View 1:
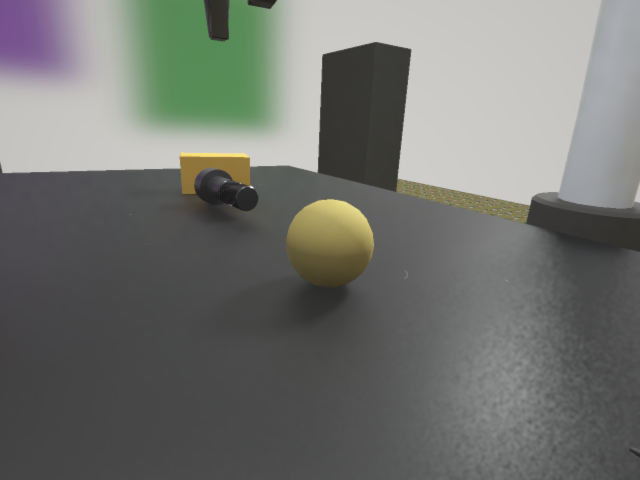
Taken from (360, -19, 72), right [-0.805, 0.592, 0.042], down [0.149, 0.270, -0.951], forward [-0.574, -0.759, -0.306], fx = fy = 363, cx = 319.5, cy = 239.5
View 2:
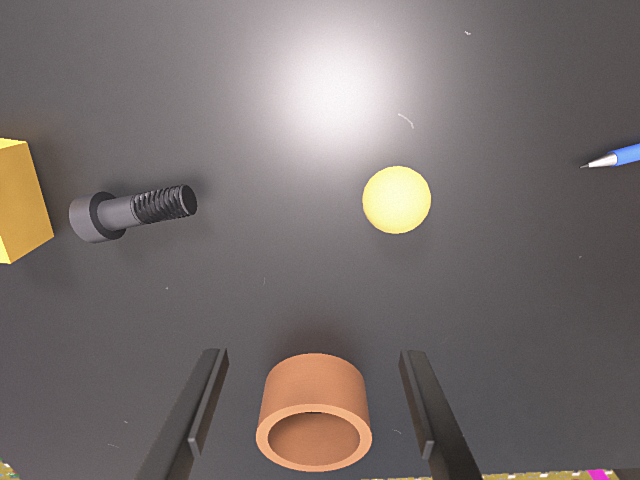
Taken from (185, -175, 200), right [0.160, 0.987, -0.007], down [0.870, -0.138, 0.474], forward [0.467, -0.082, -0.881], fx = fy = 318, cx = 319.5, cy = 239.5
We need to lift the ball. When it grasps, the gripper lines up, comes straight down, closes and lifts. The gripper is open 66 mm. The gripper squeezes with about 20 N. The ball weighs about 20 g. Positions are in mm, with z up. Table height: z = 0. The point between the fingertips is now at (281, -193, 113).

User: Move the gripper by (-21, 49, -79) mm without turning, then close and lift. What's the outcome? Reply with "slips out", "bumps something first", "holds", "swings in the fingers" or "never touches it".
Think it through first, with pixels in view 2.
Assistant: Open fingertips: (338, 208) and (456, 208)
Their height above the table: 34 mm
Way in: clear.
The fingers overlap it by 6 mm from their tips.
They meet a corner or a slope.
That's too steep for friction to hold.
Answer: slips out

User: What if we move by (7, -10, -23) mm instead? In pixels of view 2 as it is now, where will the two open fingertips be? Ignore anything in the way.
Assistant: (223, 329) and (366, 330)

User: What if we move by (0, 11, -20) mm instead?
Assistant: (263, 316) and (413, 317)

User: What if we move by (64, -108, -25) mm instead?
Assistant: (91, 419) and (206, 420)

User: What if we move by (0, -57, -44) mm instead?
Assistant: (145, 300) and (271, 301)
